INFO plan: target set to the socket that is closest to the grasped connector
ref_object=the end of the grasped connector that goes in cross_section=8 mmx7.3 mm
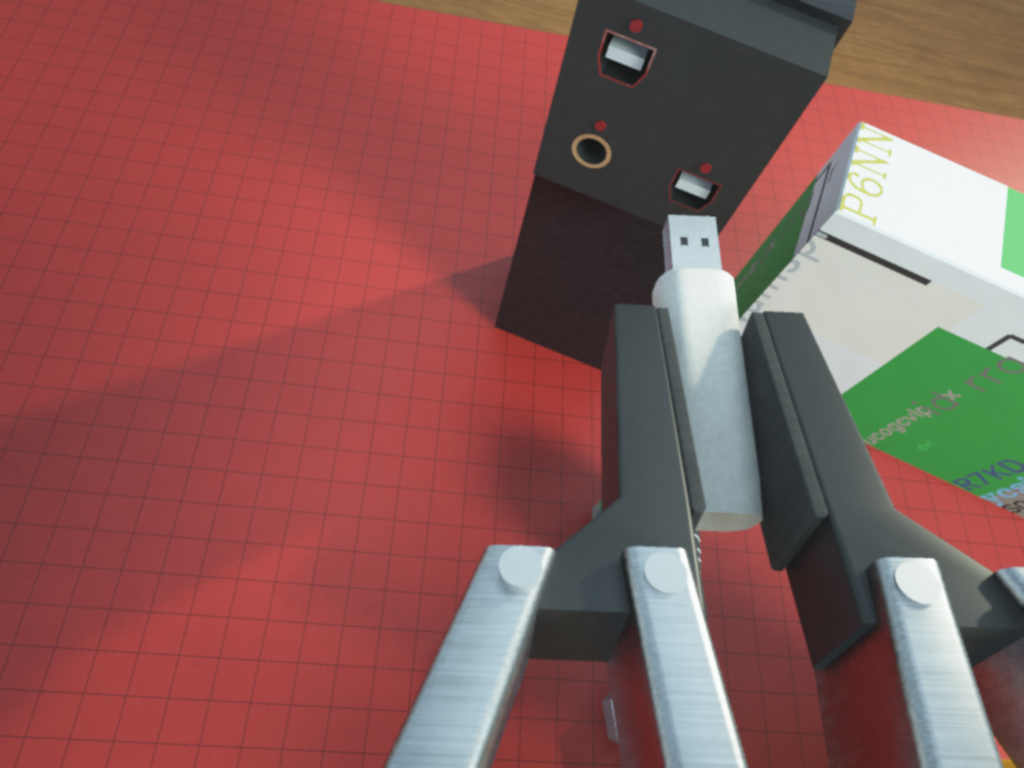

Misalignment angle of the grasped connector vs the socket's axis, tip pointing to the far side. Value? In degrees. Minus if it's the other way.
-4
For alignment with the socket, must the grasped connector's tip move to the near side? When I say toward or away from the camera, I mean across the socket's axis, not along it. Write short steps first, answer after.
Tip at (686, 228), socket at (691, 191)
Gap along the axis ≈ 16.8 mm
Pushed straight in, it lands at (706, 165)
Its miss has a component of 29.1 px to the near side
Scale that way ≈ 4.17 px/mm
Offset = 29.1 / 4.17 = 7.0 mm
=> no
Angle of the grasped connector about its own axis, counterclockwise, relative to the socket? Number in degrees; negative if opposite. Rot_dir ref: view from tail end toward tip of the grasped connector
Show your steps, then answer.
Across its tip, its midline runs from (663, 227) to (708, 229)
Matched to the socket, that would run from (664, 225) to (707, 231)
So it's rolled about 7° counterclockwise
=> 7
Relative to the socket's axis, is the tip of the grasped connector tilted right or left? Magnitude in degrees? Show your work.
Tip at (686, 228)
50 mm back along its center line: (713, 507)
If it were straight, that would be at (606, 480)
The difference has a component of 112.6 px right
At about 7.28 px/mm, that's 112.6 / 7.28 = 15.5 mm
Its tail end leans asin(15.5 / 50) = 18° that way, so its tip points left
=> 18° left
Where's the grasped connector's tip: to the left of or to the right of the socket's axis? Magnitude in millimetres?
1.1 mm right
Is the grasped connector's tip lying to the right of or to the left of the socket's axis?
right
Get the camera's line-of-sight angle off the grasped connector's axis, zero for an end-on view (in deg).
52
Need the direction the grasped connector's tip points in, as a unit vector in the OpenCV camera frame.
[0.04, -0.90, 0.44]
